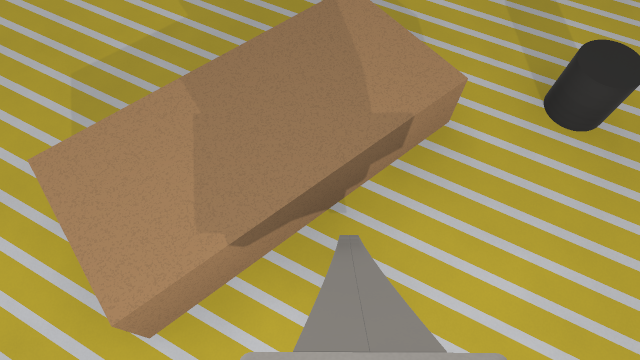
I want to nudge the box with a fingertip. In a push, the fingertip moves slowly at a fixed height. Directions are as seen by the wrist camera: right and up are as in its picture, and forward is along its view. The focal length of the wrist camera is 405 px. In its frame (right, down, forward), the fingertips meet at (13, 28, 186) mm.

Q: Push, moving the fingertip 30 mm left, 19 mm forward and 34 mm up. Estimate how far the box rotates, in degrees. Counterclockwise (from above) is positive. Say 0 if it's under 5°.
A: 0

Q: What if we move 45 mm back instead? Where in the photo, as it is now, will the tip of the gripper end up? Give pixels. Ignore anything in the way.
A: (357, 261)

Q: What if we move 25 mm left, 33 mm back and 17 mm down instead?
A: (288, 299)

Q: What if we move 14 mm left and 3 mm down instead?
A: (317, 249)
